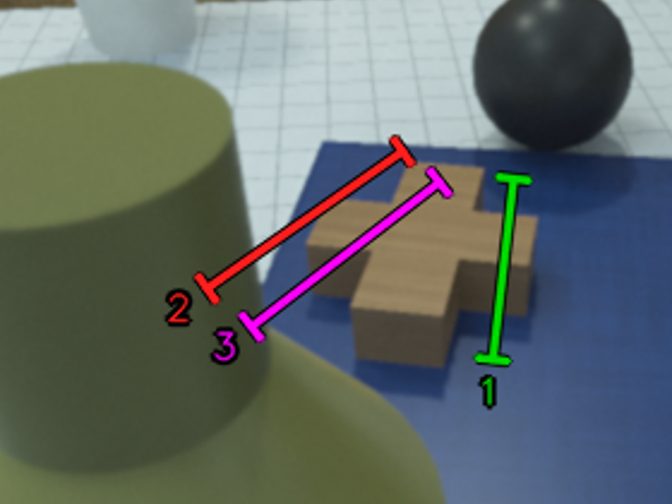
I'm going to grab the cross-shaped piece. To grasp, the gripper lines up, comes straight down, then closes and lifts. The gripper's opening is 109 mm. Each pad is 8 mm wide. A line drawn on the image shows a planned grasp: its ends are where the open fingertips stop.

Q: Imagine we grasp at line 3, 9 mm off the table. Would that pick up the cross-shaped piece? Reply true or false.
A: true
